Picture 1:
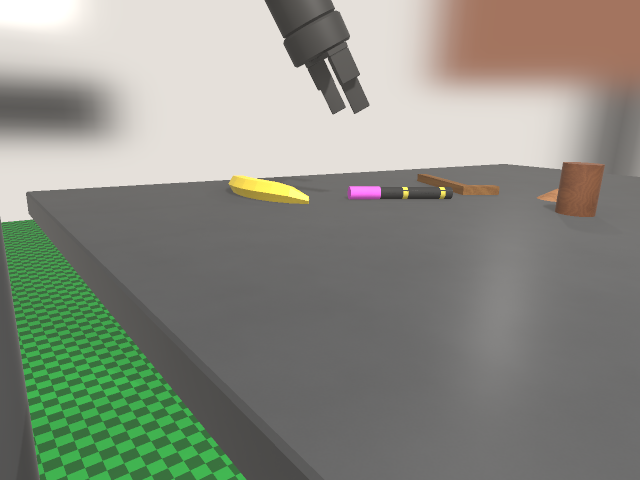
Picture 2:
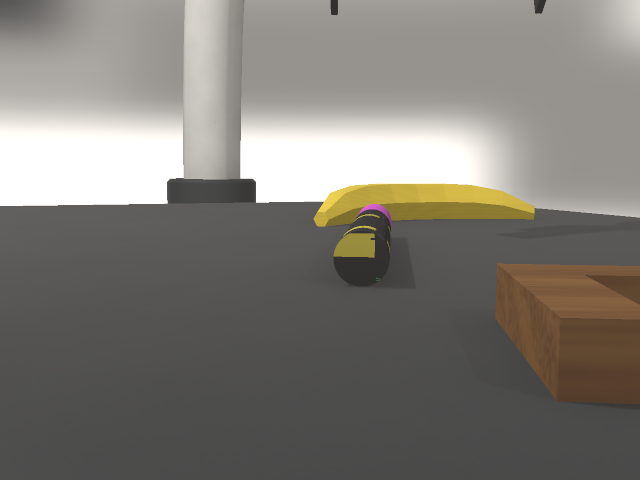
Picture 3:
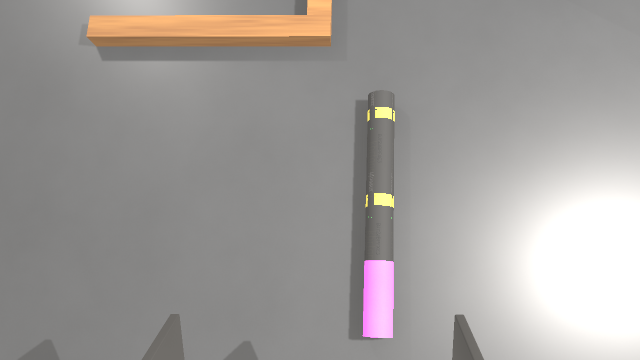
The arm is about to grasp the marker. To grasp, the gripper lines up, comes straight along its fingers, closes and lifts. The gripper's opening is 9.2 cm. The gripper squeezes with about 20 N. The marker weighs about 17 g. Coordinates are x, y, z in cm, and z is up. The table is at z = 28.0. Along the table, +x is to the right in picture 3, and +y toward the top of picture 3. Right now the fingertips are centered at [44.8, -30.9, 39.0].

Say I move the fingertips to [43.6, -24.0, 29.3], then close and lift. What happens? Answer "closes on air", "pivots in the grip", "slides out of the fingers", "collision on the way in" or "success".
collision on the way in

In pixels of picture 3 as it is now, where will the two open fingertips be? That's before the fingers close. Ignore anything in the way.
[224, 203] and [386, 201]

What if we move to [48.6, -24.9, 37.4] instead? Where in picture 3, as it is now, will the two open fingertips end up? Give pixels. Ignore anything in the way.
[298, 181] and [530, 178]

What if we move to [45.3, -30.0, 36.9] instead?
[214, 311] and [452, 312]

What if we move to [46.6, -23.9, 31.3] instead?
[272, 192] and [447, 191]
